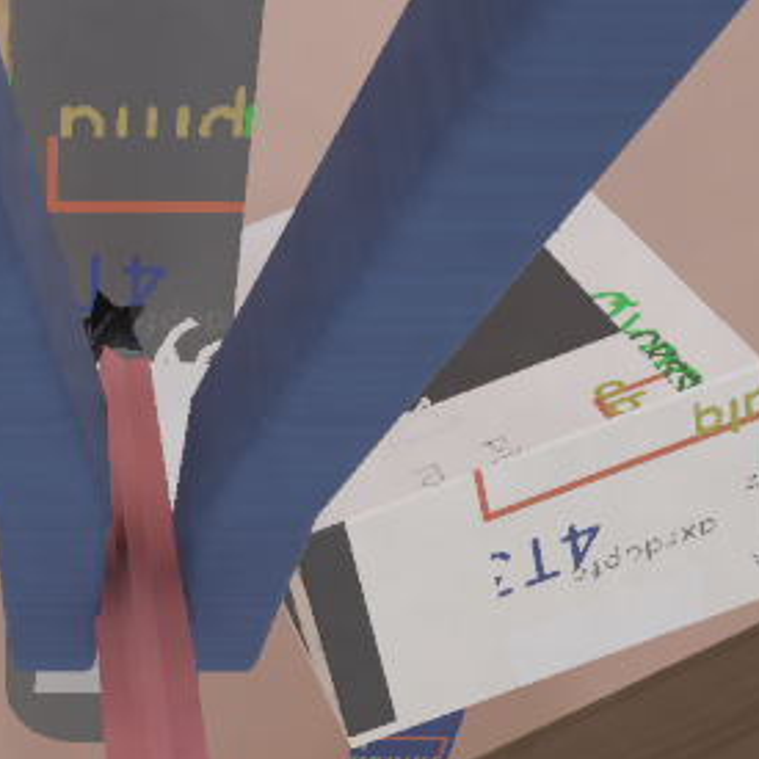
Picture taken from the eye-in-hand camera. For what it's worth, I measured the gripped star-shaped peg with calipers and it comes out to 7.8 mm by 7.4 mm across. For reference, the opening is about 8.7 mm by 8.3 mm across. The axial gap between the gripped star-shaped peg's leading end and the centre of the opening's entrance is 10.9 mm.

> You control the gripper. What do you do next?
It's lined up and straight, so push it straight in.
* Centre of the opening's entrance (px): (109, 329)
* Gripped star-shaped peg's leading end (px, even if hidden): (115, 377)
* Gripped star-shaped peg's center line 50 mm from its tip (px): (148, 668)
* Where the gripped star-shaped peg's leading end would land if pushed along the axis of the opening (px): (109, 328)
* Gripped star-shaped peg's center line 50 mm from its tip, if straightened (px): (149, 668)
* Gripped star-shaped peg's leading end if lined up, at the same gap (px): (114, 377)
